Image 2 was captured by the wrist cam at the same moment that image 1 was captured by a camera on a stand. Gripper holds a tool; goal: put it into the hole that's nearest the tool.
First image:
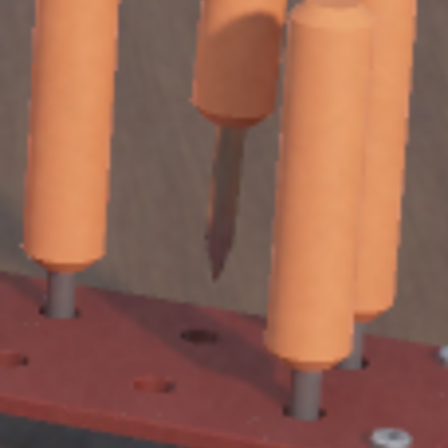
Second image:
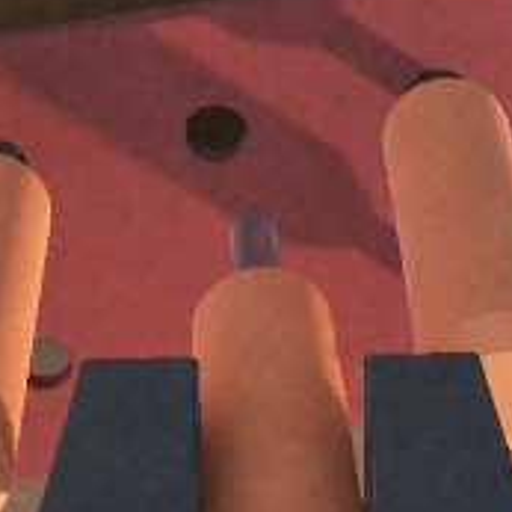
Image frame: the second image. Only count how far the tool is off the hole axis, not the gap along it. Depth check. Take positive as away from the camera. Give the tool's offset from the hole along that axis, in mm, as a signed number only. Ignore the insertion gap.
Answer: +2.9

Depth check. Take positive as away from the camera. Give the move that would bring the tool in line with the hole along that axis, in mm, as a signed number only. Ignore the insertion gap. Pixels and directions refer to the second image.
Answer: -2.9

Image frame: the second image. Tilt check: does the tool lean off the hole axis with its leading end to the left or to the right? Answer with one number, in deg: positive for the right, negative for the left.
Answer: -2

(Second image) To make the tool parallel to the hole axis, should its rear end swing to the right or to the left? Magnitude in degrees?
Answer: Left, 2°

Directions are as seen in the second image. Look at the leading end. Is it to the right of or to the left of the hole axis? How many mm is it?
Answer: Right, 2.8 mm

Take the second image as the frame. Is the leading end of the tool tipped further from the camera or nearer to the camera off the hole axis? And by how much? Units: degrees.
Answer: Further, 1°

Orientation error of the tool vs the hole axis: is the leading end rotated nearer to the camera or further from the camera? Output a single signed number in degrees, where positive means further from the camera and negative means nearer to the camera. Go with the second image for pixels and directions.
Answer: 1

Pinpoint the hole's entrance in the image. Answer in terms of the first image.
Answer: [201, 336]

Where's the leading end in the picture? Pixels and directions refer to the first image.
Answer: [215, 281]

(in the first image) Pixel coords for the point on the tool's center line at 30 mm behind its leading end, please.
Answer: [237, 60]

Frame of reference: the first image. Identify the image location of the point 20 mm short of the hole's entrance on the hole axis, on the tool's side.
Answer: [211, 191]

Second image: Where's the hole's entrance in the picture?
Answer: [216, 133]

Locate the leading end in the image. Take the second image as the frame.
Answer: [249, 205]

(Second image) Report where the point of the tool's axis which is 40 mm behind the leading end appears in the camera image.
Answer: [272, 432]

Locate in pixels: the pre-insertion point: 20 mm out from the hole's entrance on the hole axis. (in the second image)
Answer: [216, 230]

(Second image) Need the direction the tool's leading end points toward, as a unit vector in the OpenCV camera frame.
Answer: [-0.10, -0.41, 0.91]

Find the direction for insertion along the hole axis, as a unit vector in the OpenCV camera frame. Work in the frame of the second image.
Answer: [-0.08, -0.43, 0.90]

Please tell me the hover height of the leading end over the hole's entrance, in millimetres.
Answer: 9.1 mm

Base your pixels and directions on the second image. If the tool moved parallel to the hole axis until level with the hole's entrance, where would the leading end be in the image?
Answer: [248, 163]

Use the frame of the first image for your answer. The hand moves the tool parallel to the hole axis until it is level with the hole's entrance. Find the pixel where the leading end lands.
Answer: [210, 346]
